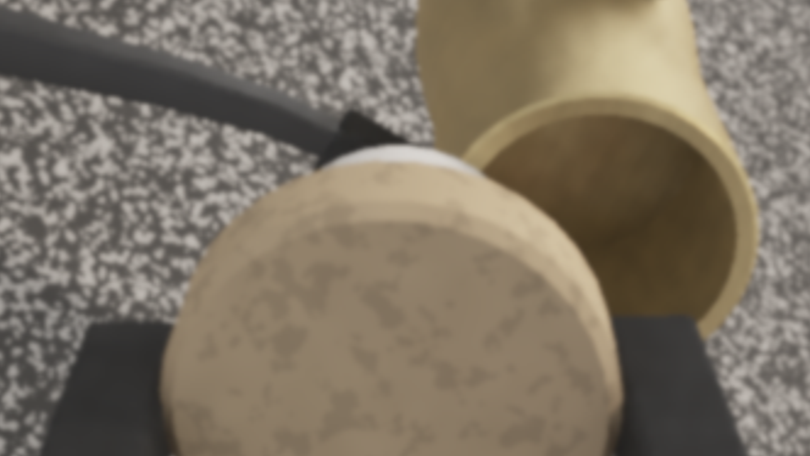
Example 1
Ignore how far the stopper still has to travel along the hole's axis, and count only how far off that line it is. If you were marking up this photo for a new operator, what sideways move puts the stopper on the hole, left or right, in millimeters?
Right, 17 mm
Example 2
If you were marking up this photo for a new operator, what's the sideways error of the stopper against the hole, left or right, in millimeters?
Left, 17 mm
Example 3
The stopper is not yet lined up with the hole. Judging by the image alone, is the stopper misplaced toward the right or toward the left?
Toward the left
